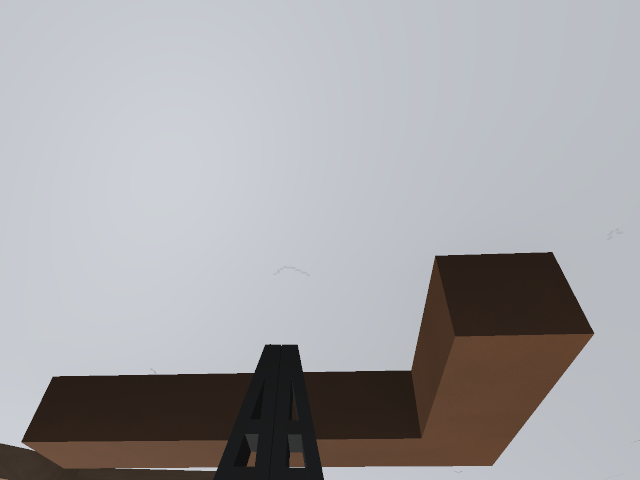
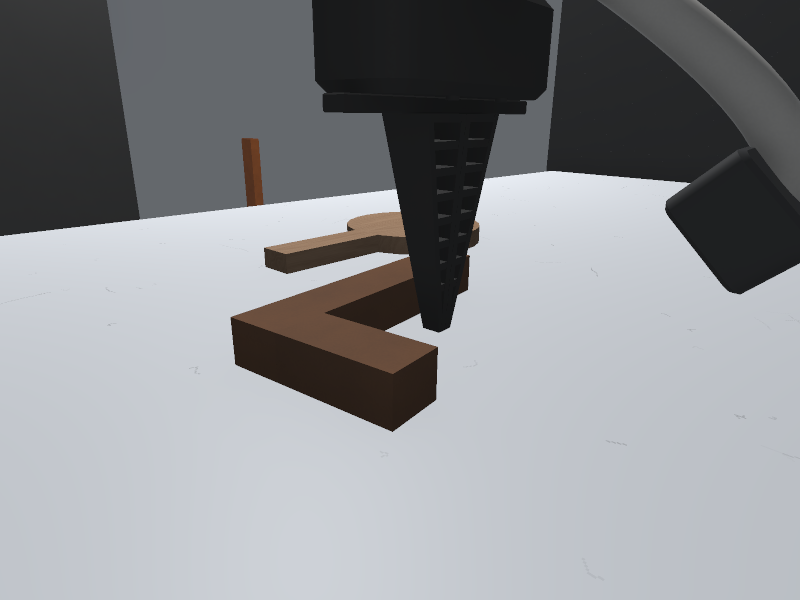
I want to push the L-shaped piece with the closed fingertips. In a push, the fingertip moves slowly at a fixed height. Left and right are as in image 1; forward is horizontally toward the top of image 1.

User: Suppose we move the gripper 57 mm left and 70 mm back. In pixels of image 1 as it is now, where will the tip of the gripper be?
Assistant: (149, 441)

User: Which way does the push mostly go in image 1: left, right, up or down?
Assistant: left

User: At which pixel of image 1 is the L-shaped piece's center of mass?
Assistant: (317, 406)

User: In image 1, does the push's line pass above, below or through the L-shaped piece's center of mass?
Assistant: Above it

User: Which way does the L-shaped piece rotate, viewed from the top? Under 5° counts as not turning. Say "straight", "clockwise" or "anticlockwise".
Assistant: anticlockwise

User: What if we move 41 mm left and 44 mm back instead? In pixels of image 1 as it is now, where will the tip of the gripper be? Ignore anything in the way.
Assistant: (172, 415)
